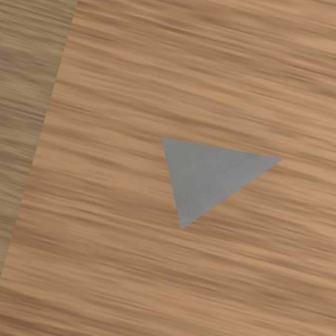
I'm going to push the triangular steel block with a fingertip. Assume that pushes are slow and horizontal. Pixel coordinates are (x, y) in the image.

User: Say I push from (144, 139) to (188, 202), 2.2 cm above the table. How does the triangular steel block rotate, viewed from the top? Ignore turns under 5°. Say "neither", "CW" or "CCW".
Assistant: CCW
